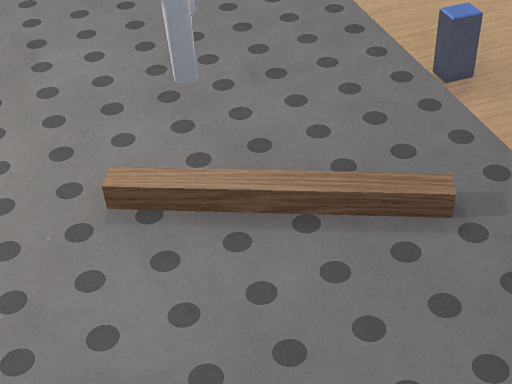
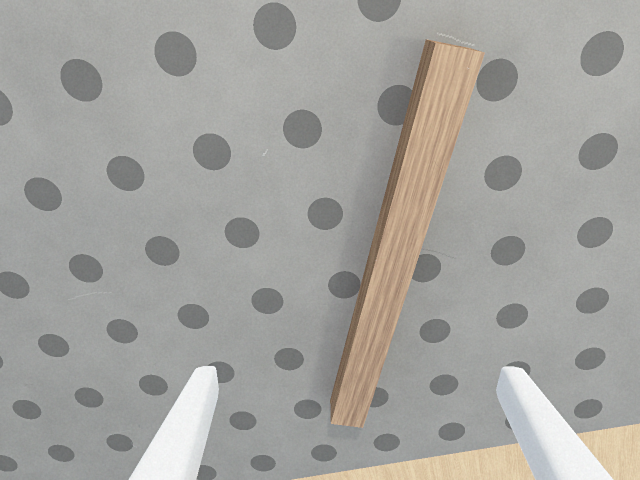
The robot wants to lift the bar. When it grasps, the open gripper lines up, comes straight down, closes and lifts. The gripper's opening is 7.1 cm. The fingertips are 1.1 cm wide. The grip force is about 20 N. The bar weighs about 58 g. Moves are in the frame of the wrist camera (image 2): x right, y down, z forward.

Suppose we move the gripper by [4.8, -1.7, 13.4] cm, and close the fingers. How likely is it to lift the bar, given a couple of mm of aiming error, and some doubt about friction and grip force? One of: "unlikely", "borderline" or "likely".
likely

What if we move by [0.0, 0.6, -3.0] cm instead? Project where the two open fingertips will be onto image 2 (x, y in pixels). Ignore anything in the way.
[179, 458] and [560, 459]
